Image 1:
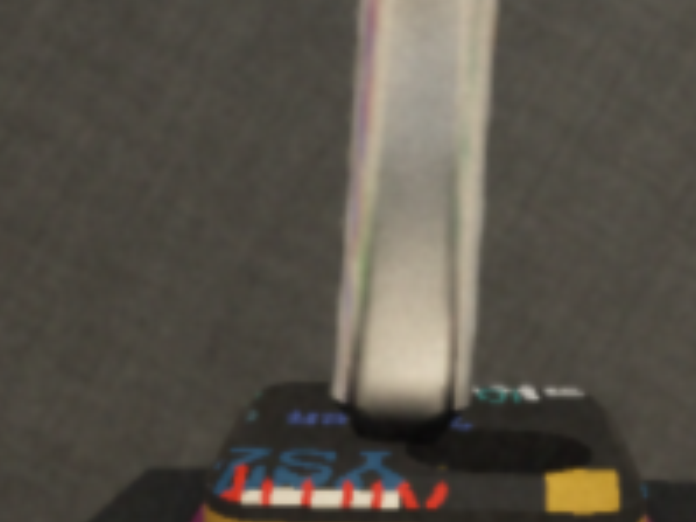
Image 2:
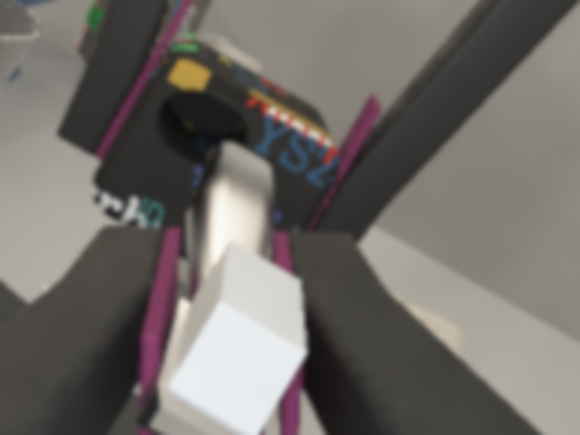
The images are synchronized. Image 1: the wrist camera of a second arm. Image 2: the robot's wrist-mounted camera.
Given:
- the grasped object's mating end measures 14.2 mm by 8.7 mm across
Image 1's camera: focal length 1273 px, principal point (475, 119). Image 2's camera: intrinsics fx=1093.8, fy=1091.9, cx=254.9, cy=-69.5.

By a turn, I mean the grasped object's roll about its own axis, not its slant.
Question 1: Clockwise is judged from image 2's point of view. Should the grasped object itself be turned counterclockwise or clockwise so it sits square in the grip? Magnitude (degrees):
28° counterclockwise

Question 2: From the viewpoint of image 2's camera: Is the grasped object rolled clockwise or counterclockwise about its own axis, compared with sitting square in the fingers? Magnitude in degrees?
28° clockwise
